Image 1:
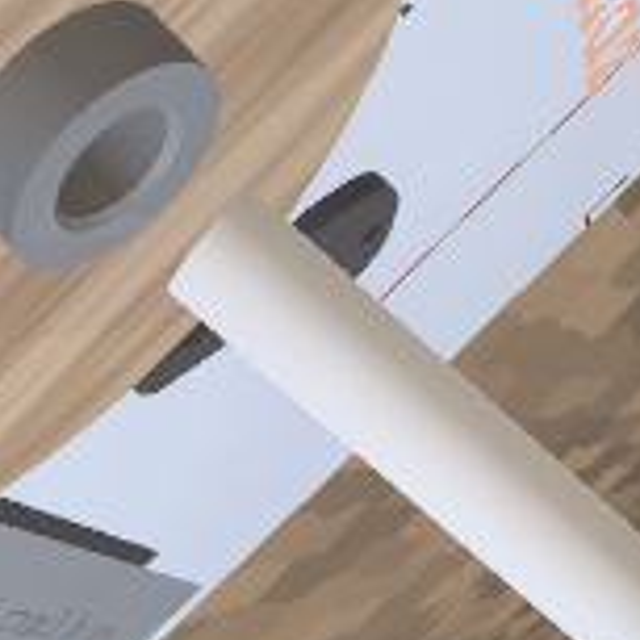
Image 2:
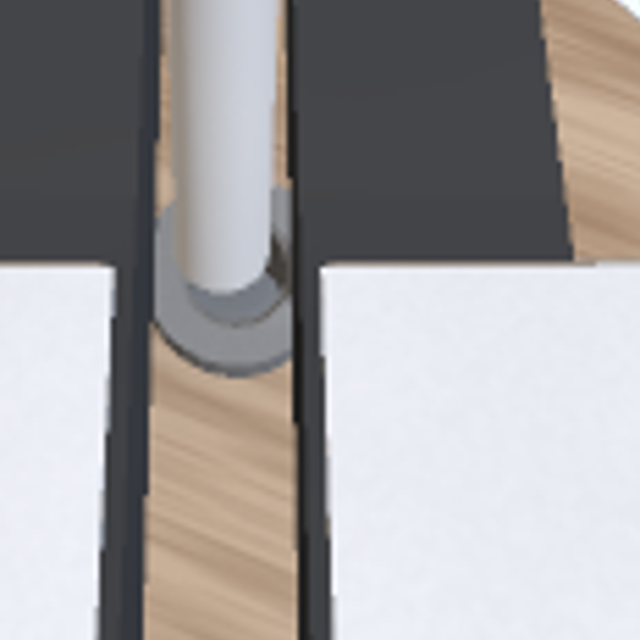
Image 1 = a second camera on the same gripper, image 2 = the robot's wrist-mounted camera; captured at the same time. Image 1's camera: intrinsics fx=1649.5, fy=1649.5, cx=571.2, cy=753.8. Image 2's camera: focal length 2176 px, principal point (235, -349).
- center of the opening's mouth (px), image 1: (119, 170)
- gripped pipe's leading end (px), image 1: (210, 240)
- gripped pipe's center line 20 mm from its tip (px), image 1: (446, 447)
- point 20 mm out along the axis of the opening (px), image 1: (329, 391)
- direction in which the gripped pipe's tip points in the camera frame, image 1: [-0.75, -0.62, -0.23]
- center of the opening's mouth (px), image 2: (236, 267)
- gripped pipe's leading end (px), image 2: (221, 248)
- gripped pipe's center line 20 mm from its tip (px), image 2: (222, 120)
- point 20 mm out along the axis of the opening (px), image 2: (235, 209)
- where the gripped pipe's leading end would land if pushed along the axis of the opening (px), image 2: (222, 270)
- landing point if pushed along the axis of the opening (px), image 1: (128, 154)

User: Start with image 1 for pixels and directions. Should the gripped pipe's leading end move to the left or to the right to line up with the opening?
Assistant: left

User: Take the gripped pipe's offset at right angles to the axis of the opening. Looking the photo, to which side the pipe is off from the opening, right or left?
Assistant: Right

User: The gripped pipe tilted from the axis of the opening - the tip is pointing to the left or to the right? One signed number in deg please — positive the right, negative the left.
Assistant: -6

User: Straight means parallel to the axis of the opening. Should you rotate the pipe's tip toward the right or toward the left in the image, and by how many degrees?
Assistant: Toward the right, 6°

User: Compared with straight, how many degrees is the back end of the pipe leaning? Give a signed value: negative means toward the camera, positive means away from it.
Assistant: +15°

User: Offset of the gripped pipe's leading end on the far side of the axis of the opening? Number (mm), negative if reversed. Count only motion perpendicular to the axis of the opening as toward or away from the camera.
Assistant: -0.7

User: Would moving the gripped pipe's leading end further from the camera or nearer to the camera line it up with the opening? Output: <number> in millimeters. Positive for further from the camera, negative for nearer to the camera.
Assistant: 0.7
